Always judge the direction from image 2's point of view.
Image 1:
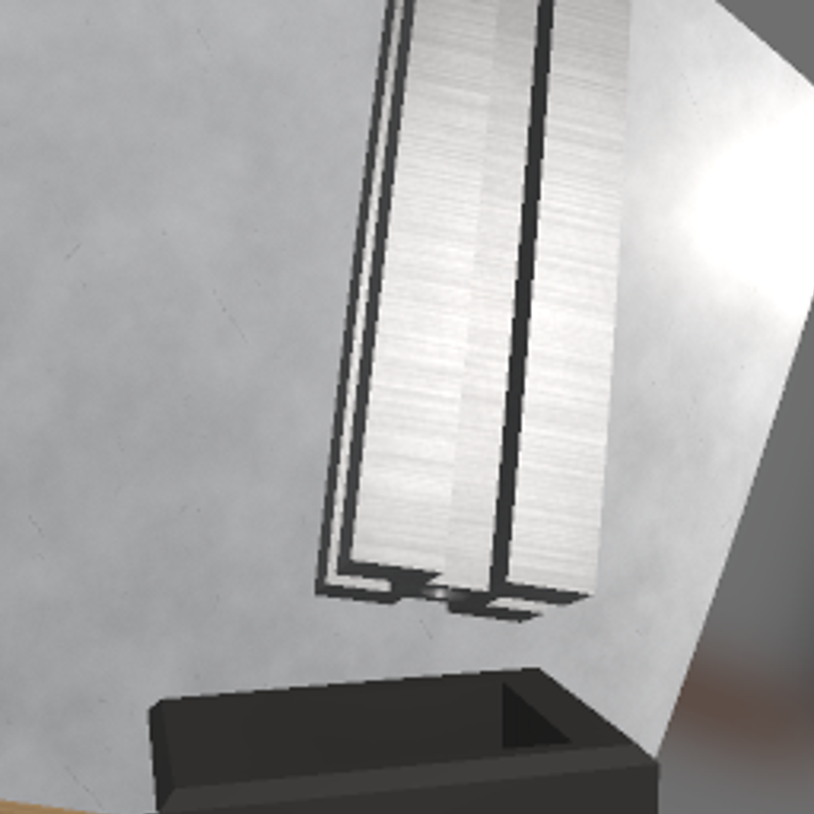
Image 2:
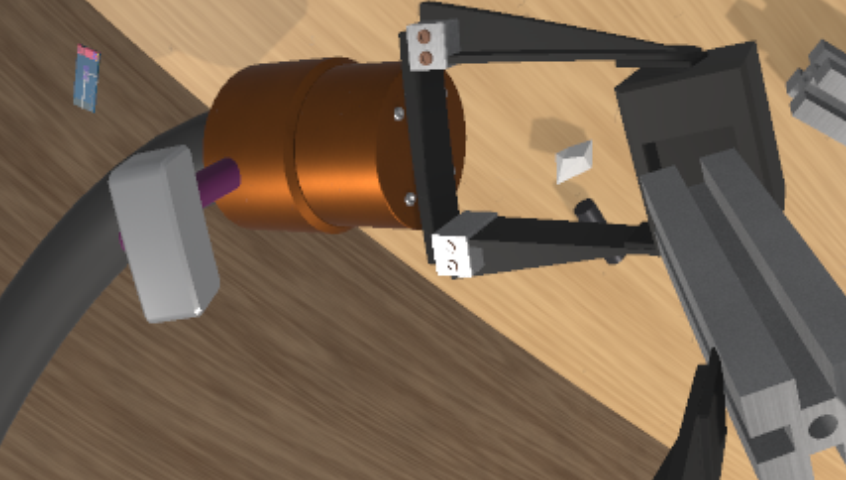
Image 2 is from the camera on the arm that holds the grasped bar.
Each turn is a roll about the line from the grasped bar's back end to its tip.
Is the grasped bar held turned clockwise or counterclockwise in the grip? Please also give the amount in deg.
8° counterclockwise
